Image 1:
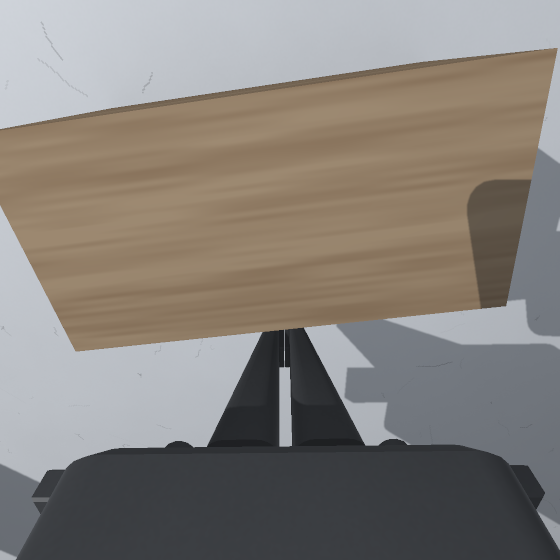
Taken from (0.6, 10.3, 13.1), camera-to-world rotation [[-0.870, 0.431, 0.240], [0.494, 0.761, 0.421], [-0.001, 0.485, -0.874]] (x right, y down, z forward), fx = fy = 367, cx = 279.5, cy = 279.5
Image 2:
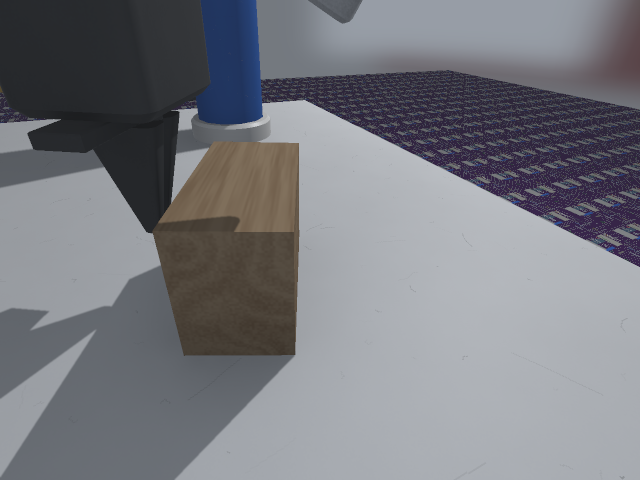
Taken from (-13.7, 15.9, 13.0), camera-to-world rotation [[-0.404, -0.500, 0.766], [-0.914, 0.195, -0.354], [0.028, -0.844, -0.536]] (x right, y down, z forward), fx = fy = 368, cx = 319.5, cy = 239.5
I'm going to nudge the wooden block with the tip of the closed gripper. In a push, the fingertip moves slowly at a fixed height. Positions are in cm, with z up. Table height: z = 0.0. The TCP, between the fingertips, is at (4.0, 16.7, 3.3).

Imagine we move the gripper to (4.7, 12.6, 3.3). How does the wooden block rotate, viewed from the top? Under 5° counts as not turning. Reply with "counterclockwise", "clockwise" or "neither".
clockwise
